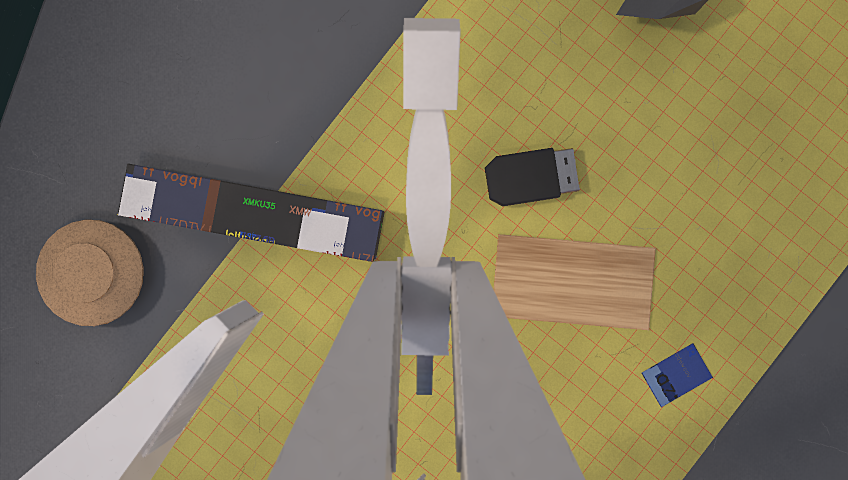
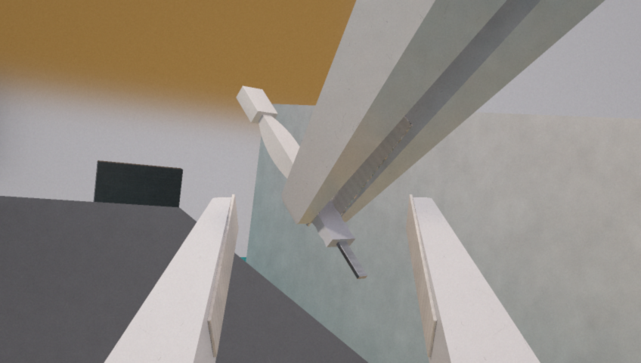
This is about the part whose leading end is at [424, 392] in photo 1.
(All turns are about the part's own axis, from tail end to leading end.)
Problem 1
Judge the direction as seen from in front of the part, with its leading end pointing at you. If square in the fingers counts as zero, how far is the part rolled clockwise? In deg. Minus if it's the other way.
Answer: 0
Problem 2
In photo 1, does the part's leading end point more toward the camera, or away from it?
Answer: Away
